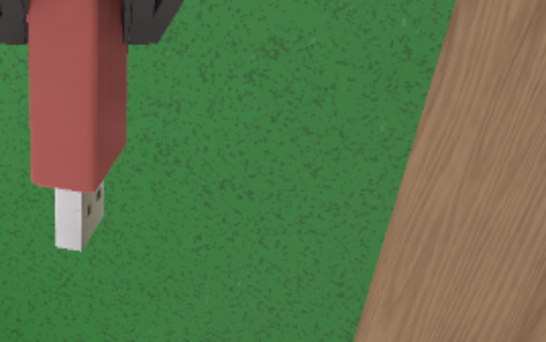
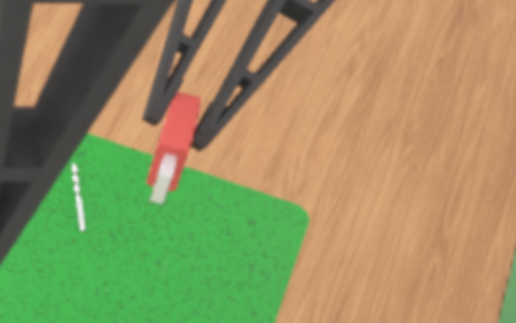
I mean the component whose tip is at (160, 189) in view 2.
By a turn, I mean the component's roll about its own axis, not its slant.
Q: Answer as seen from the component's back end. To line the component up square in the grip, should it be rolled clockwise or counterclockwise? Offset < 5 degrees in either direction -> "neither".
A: Counterclockwise
